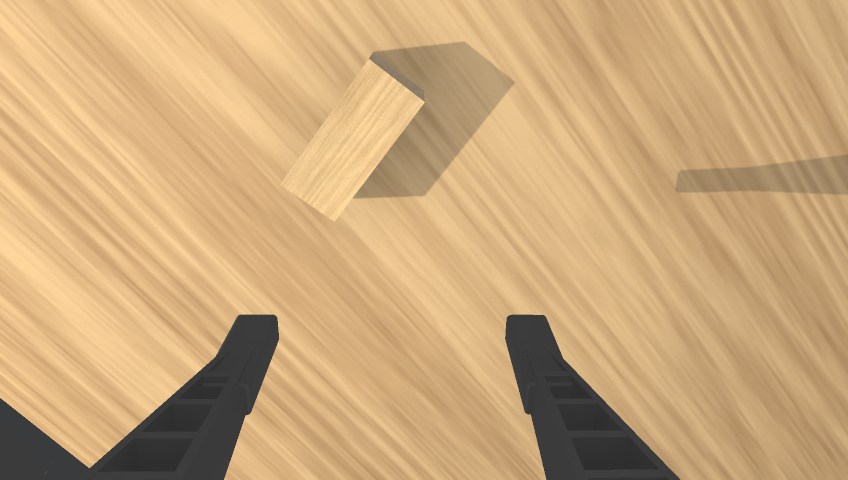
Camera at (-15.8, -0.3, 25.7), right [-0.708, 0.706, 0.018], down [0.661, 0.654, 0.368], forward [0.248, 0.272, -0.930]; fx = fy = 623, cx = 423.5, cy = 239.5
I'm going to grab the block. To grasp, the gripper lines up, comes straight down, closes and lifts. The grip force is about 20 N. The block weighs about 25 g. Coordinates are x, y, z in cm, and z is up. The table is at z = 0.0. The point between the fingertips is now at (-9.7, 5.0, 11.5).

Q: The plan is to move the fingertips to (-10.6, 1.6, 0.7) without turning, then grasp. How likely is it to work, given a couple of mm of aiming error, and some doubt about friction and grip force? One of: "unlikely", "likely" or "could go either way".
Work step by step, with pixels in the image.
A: Open fingertips: (282, 126) and (429, 127)
Their height above the table: 0.7 cm
Way in: clear.
The fingers overlap it by 2.2 cm from their tips.
Width at the pads: 3.5 cm
Once gripped, the pads press on it about 20° from head-on.
Weight: about 25 g
Center of mass: (354, 135), 0.2 cm horizontally from the middle of where it's gripped
The pads can hold that.
Answer: likely

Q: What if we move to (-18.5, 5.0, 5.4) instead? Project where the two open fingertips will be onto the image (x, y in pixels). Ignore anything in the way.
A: (499, 55) and (685, 57)
